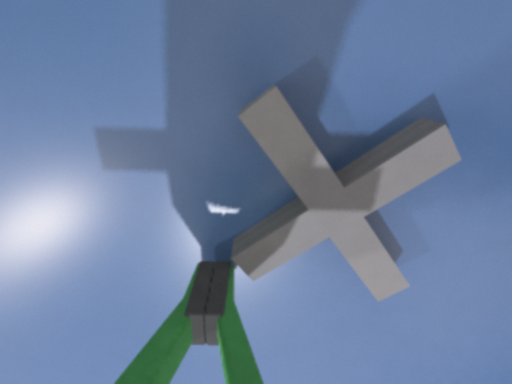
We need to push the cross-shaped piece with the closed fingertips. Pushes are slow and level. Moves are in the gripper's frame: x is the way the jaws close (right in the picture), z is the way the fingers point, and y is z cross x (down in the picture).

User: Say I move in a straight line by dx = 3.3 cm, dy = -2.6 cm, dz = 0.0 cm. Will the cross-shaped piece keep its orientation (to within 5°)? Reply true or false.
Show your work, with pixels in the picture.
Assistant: The push goes from [216, 274] to [272, 239].
In the picture, it goes mostly right.
The center of mass is at [331, 204].
The push's line passes through the center of mass.
Pushing right, through the center of mass, slides it with almost no turn.
Answer: true

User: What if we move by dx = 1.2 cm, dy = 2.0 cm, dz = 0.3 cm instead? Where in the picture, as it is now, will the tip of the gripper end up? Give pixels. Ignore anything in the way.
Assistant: [235, 295]
